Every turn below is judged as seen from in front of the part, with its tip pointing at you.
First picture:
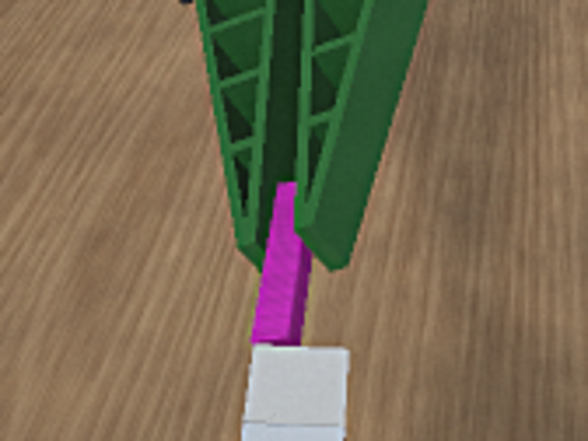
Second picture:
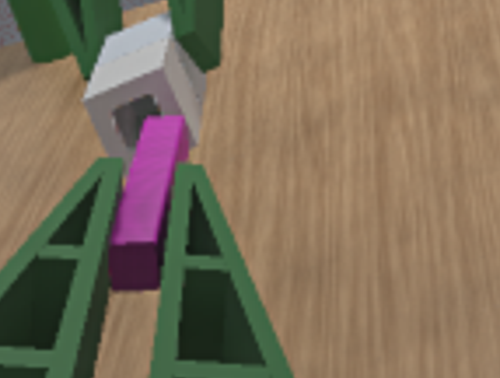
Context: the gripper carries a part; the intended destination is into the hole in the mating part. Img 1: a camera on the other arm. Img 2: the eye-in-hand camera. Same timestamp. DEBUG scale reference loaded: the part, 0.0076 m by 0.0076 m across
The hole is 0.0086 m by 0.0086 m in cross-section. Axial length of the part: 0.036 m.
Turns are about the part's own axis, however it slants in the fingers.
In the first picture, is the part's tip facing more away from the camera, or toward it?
toward

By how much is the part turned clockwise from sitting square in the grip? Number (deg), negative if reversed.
+11

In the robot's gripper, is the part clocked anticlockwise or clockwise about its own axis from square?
clockwise
